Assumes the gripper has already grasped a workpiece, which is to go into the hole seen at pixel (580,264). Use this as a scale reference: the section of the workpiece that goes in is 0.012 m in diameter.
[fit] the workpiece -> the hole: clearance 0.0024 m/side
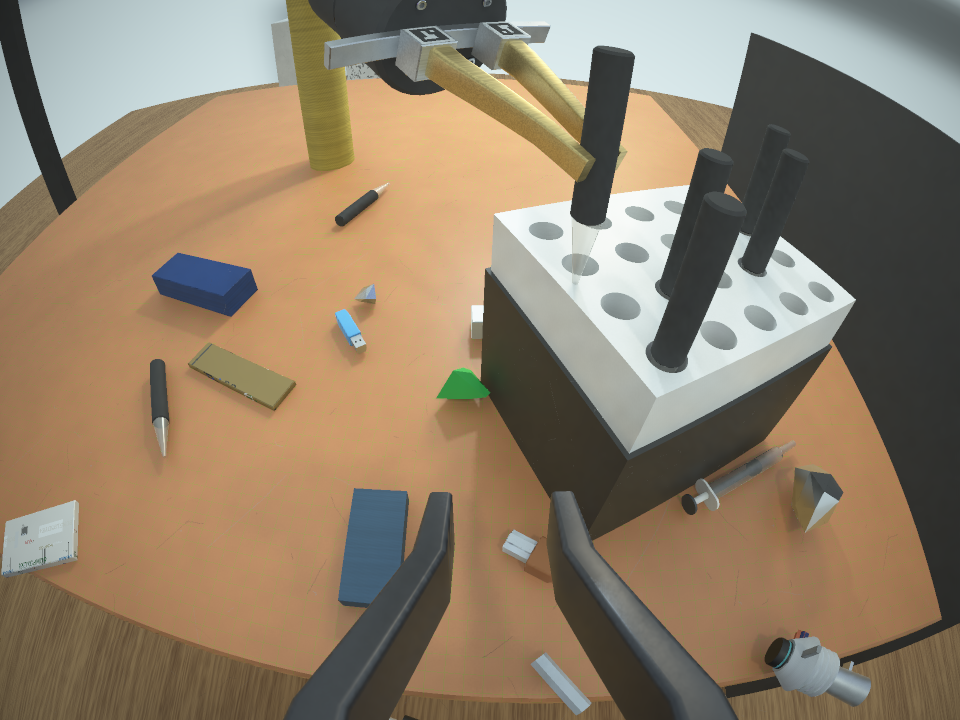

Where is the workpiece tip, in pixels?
[575, 282]
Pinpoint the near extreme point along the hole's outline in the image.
[578, 275]
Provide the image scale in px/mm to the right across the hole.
2.3
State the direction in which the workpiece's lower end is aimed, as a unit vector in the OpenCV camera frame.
[-0.03, 0.68, 0.73]
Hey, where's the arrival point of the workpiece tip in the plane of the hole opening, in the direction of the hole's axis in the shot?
[574, 283]
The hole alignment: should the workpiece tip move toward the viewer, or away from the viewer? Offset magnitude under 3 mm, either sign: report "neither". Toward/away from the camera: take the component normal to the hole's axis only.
away
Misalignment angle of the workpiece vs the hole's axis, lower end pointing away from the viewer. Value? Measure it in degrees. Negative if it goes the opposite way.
0.0
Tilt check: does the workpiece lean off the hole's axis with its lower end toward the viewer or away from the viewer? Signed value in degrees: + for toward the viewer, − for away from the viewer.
0.0
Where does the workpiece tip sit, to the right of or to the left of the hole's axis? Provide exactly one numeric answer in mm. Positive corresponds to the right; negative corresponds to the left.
-0.7
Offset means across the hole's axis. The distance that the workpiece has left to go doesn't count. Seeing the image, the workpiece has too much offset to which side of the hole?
The left
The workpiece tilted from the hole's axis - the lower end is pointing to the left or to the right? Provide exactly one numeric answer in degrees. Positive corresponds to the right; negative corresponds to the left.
0.0
